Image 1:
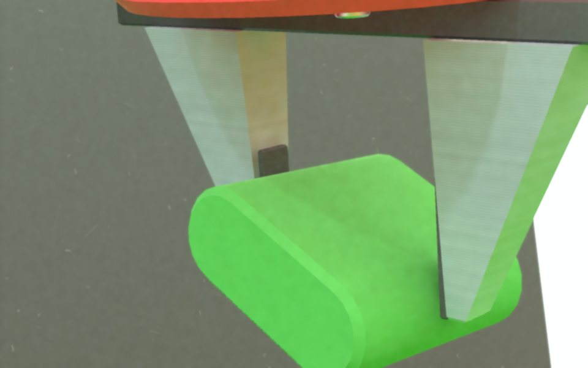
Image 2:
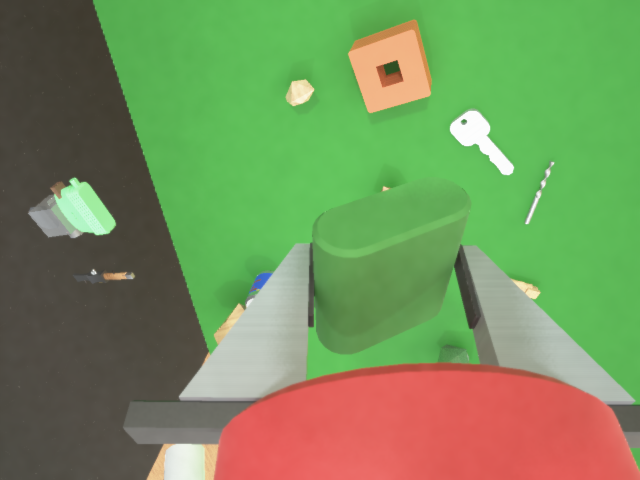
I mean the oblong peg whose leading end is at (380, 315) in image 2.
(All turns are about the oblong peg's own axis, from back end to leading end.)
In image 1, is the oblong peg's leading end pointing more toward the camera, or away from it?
toward

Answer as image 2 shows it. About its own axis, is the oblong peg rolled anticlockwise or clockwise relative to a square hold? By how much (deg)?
anticlockwise, 26°

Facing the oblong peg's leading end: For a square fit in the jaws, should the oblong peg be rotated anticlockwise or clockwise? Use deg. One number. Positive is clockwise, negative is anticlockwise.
-26

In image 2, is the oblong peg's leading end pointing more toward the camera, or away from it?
away
